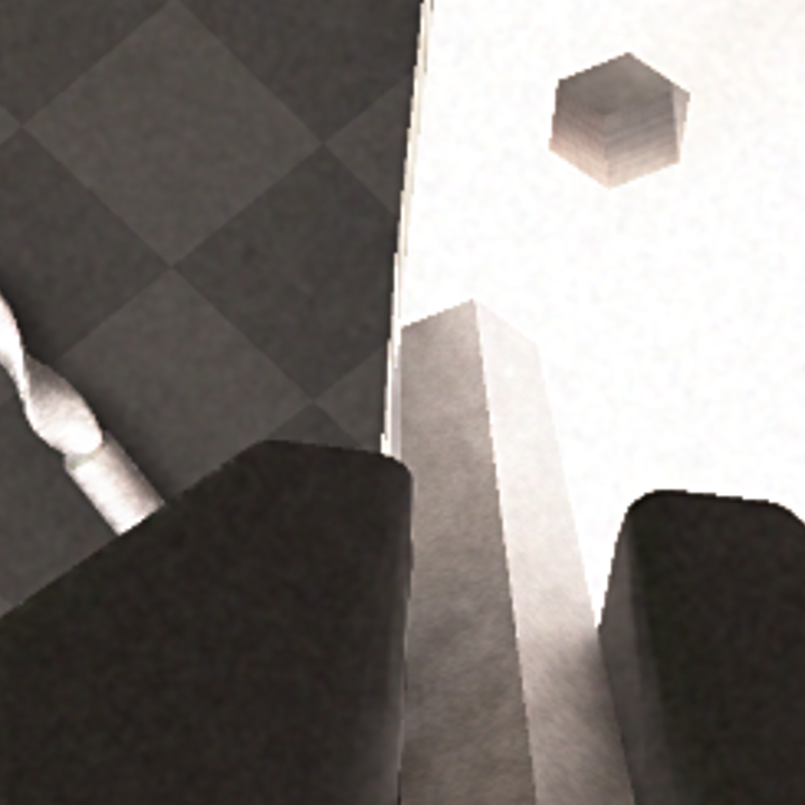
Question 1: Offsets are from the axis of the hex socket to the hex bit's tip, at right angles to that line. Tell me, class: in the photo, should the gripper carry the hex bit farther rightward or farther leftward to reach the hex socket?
It should carry it farther rightward.
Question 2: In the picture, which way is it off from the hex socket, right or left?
left
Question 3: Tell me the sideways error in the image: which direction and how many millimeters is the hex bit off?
Left, 9 mm
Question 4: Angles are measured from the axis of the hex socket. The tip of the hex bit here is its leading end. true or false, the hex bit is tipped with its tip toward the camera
false
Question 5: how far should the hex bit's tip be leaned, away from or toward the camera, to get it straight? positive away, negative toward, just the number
-17°
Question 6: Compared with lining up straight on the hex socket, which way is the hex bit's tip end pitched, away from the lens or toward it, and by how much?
Away from the lens, 17°
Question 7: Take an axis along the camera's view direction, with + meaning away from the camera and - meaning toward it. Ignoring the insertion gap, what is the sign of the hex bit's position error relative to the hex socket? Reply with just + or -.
+
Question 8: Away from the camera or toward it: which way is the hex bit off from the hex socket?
away
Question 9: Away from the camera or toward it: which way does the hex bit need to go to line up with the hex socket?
toward
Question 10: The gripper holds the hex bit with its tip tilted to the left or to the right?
The tip is tilted to the left.
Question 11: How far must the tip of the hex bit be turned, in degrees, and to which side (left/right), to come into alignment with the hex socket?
2 degrees, right
